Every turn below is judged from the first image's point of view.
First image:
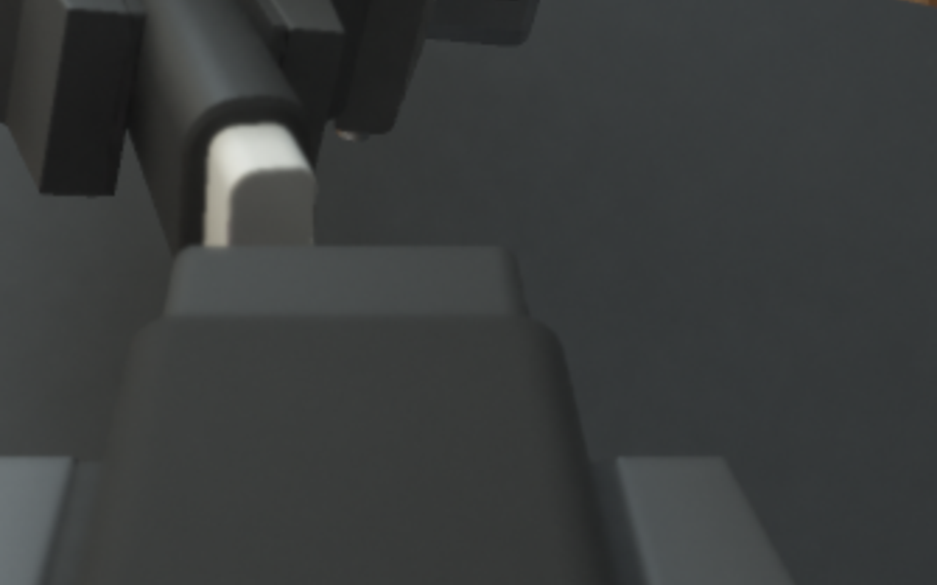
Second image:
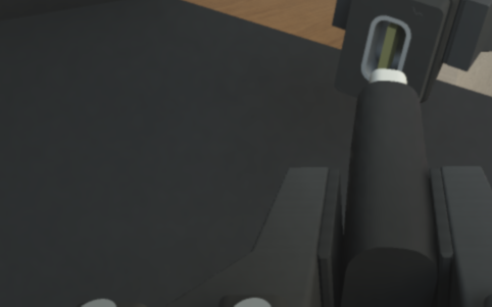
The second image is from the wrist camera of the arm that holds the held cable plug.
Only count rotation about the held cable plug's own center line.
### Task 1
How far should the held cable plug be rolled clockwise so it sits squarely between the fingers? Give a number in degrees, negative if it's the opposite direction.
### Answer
8

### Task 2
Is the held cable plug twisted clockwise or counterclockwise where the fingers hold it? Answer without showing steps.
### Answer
counterclockwise
